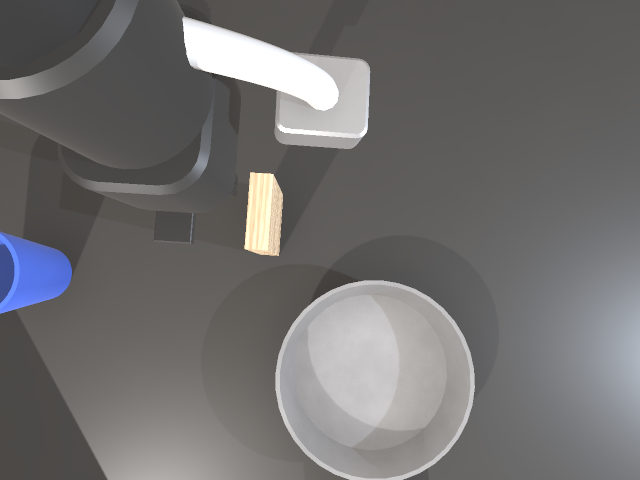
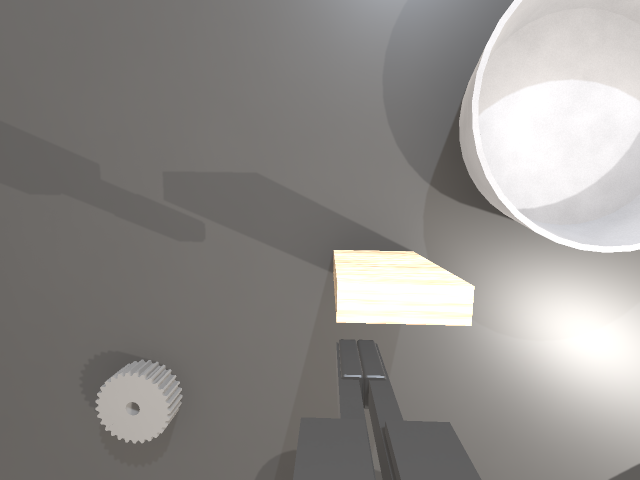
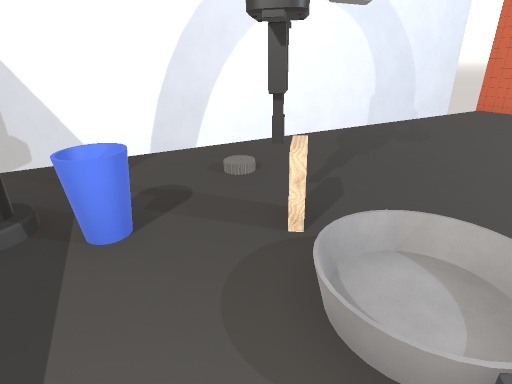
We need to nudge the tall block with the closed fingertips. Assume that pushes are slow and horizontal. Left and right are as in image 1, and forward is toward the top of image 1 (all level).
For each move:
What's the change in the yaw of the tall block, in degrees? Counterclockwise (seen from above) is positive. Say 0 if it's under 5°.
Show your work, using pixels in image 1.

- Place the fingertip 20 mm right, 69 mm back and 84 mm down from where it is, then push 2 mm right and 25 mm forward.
Center of mass: (266, 218)
Path: (267, 277) to (269, 249)
The line of the push goes through the center of mass.
That leaves almost no lever to turn it.
Answer: 0
